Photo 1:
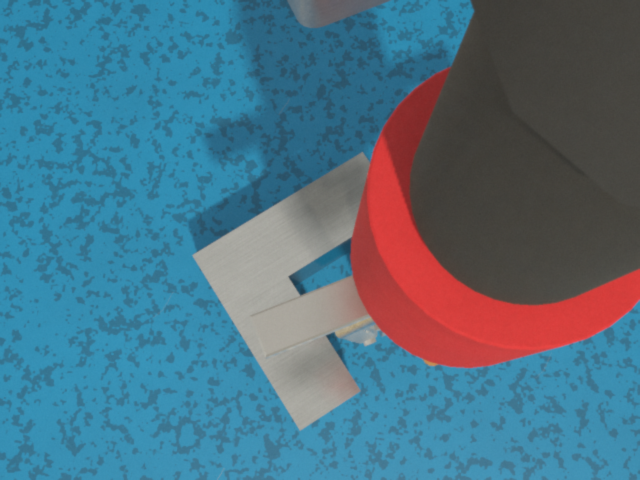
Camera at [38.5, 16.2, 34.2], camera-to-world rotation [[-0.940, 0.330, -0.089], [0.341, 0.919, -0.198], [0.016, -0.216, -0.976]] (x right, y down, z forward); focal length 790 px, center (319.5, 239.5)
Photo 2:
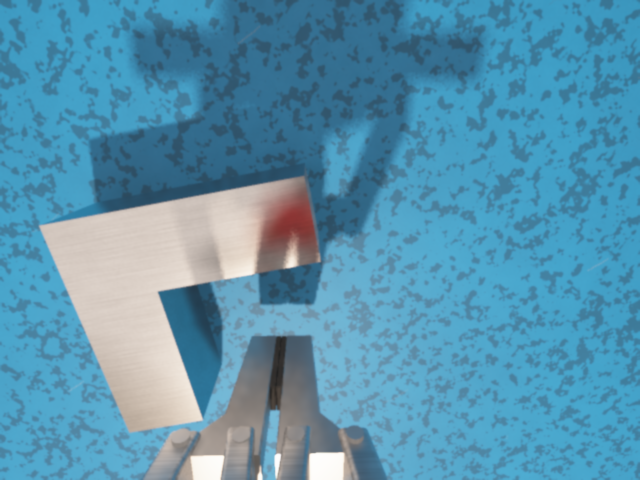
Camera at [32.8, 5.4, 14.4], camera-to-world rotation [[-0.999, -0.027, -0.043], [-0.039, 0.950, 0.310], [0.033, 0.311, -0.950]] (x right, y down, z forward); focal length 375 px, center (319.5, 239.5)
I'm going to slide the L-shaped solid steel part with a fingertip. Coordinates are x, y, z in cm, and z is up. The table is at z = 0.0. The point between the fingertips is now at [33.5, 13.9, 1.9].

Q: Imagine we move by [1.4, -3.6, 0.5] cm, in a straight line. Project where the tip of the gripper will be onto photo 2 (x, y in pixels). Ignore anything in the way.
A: [239, 263]

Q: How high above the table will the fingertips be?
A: 2.4 cm

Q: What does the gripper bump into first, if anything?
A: The L-shaped solid steel part
